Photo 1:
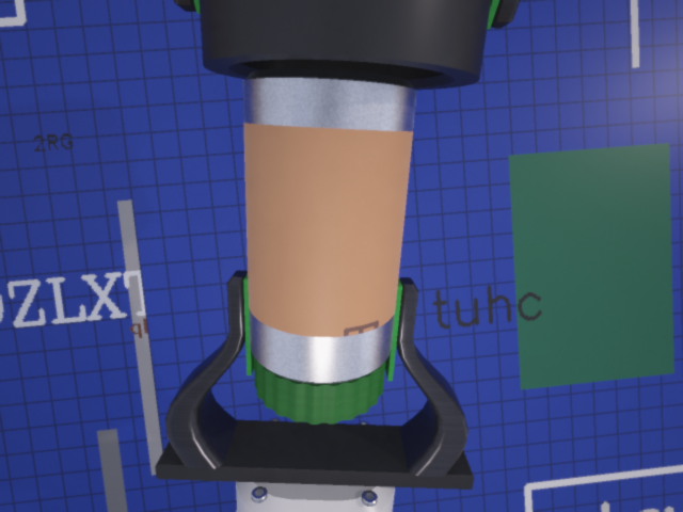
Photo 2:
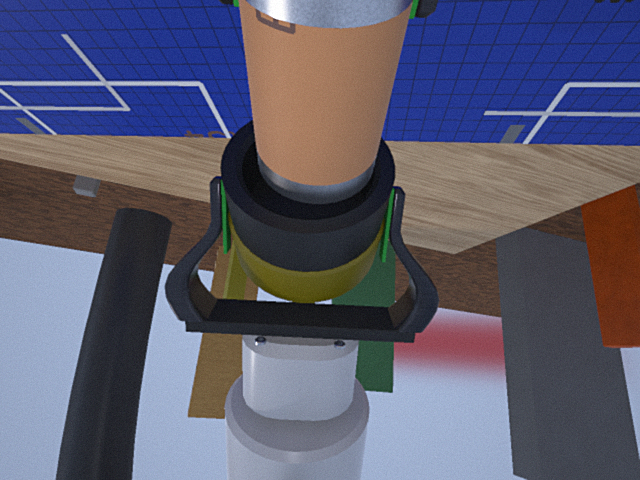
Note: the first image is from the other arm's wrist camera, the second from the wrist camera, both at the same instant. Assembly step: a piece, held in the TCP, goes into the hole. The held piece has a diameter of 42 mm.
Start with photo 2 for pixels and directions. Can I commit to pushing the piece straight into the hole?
Yes. It's lined up and straight, so slide it straight in.
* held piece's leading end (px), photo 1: (330, 79)
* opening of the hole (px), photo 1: (341, 77)
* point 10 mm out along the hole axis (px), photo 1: (340, 120)
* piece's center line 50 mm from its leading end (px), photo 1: (323, 270)
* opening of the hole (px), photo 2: (308, 161)
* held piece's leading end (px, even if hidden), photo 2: (316, 163)
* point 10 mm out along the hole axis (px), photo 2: (309, 141)
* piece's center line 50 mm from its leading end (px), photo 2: (323, 23)
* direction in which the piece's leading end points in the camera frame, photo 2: [-0.05, 0.56, 0.83]
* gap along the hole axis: 0.7 mm
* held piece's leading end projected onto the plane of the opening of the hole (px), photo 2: (316, 164)
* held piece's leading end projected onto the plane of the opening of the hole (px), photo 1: (330, 76)
